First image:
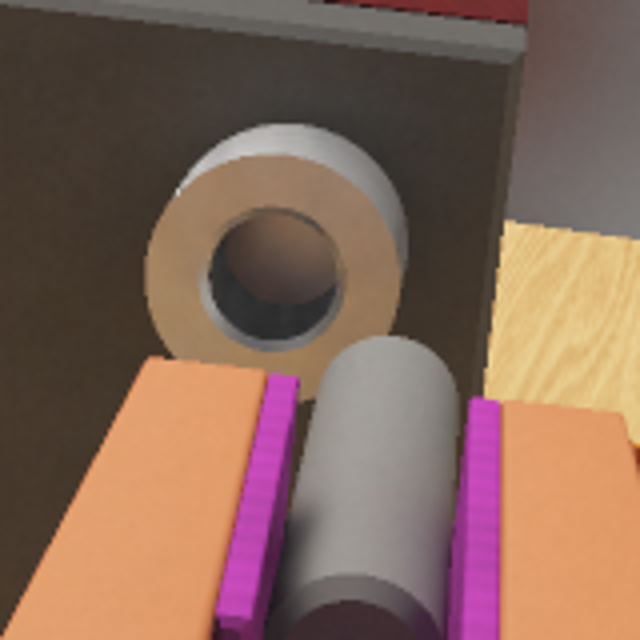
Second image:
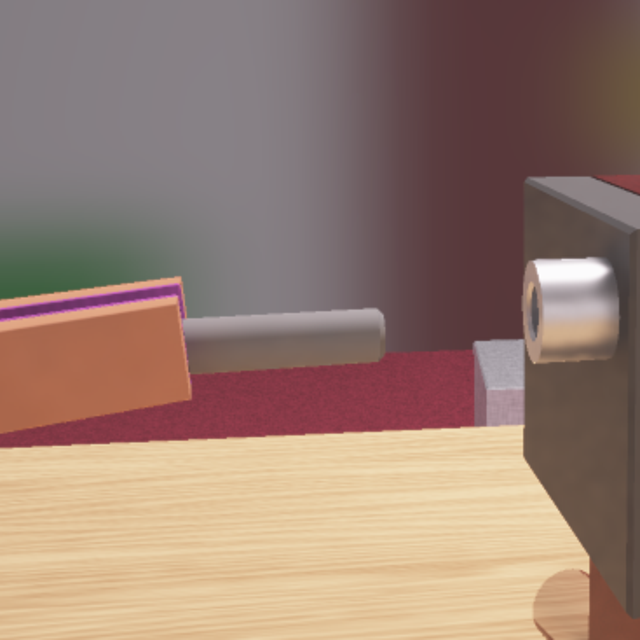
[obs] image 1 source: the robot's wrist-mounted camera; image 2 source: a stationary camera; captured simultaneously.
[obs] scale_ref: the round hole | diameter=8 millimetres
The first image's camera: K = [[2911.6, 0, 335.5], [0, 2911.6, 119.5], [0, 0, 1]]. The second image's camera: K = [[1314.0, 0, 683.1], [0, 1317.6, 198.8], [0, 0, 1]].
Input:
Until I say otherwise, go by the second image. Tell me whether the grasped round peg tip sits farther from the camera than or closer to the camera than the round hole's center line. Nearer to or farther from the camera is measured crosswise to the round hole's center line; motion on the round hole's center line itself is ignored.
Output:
closer

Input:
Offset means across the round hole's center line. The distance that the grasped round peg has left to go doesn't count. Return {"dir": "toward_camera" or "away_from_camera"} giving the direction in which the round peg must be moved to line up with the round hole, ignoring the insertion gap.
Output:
{"dir": "away_from_camera"}

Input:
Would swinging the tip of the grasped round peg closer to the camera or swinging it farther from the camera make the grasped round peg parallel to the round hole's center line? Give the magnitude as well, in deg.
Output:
0.7 degrees closer

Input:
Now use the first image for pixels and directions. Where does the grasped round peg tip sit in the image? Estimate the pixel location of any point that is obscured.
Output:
(387, 400)

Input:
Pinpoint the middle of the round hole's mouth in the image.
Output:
(272, 279)

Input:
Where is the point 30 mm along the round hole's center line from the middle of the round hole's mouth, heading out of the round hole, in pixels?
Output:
(220, 401)

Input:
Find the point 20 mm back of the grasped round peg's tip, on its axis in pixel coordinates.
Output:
(372, 510)

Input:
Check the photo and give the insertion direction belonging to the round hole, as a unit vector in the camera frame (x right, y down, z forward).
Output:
[0.07, -0.16, 0.99]

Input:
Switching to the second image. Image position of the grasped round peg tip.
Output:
(383, 334)

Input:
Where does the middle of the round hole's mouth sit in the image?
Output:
(532, 311)

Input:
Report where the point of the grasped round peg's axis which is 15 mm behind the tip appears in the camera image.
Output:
(273, 341)

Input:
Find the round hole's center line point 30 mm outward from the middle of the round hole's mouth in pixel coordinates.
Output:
(331, 321)

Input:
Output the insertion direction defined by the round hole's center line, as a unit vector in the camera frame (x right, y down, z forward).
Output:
[0.95, -0.02, 0.31]

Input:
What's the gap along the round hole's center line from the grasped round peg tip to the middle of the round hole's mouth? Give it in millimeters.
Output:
23.4 mm

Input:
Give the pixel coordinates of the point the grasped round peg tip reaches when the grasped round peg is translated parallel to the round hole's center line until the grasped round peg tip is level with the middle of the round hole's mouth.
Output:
(544, 326)

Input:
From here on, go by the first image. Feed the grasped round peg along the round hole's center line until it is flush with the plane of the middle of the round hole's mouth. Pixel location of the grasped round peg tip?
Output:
(406, 305)
